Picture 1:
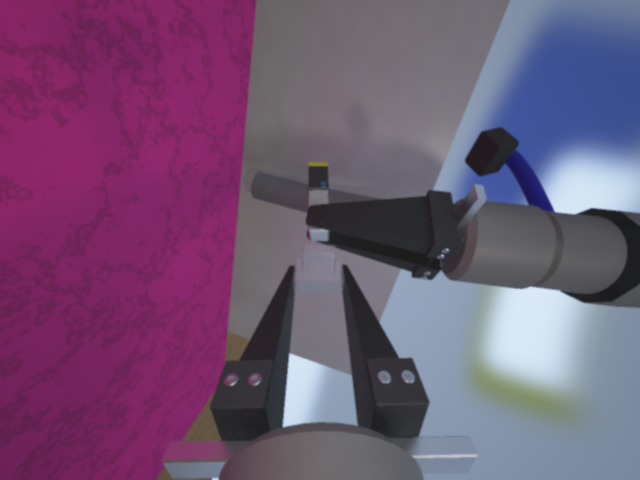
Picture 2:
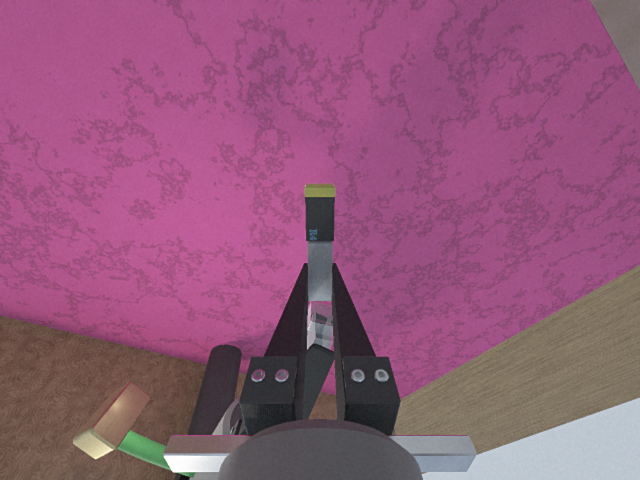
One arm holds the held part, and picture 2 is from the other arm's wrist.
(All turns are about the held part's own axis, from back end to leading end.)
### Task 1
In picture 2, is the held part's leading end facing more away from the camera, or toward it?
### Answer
Toward
